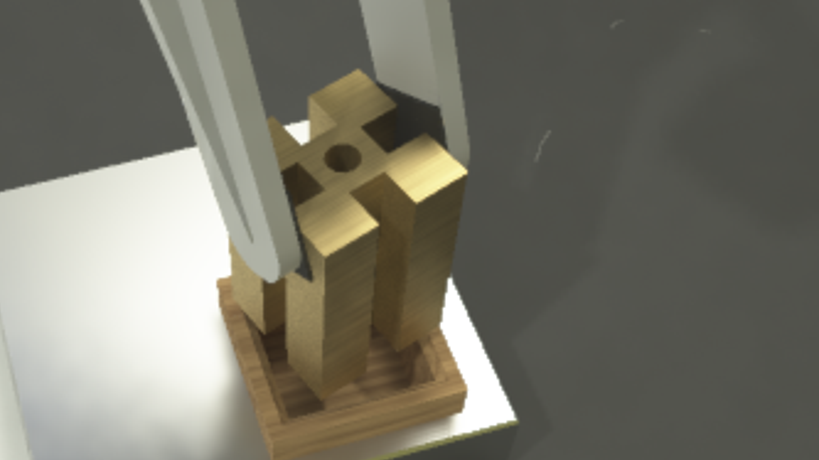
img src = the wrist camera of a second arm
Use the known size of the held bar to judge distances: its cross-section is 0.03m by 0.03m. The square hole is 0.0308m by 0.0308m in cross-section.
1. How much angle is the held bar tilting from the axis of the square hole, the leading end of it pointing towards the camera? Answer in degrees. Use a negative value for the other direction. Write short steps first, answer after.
If it were straight, the held bar would be seen about 34° from end-on
It's seen about 35° from end-on
Its top leans 35 - 34 = 1° farther from the camera, so its leading end points closer to the camera
=> 1

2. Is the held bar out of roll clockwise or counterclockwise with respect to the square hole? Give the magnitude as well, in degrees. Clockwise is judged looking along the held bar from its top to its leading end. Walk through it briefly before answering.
Across its leading end, its midline runs from (275, 348) to (394, 275)
Matched to the square hole, that would run from (265, 329) to (406, 292)
So it's rolled about 19° counterclockwise
=> 19° counterclockwise

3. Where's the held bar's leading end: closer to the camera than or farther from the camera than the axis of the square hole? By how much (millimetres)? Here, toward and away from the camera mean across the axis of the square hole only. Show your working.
Leading end at (336, 311), square hole at (339, 332)
Gap along the axis ≈ 4.7 mm
Pushed straight in, it lands at (335, 323)
Its miss has a component of 8.6 px farther from the camera
Scale that way ≈ 4.09 px/mm
Offset = 8.6 / 4.09 = 2.1 mm
=> 2.1 mm farther

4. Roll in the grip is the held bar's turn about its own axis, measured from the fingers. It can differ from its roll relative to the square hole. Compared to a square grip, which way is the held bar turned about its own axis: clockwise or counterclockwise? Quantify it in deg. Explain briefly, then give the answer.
Across its leading end, its midline runs from (275, 348) to (394, 275)
Square in the fingers, that would run from (275, 348) to (394, 275)
So it's rolled about 0°
=> 0°
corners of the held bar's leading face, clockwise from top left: (232, 298), (350, 228), (441, 324), (321, 400)
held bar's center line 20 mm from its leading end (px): (338, 250)
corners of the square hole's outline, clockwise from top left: (245, 291), (385, 256), (436, 375), (289, 414)
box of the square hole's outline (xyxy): [245, 256, 436, 414]
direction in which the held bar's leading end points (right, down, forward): [0.02, 0.53, 0.85]
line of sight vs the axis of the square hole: 33°
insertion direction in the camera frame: [0.01, 0.52, 0.85]
